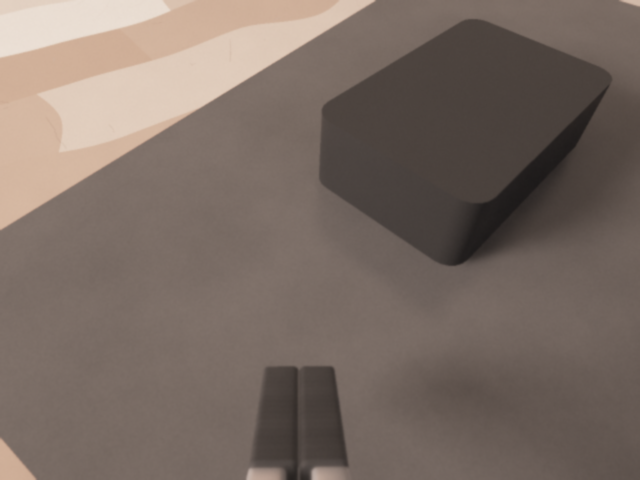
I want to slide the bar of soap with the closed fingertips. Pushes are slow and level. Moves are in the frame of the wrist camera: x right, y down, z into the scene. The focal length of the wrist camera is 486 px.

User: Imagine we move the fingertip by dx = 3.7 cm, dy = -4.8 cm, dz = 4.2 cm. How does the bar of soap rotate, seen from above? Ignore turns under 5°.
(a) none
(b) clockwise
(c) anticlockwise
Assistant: a
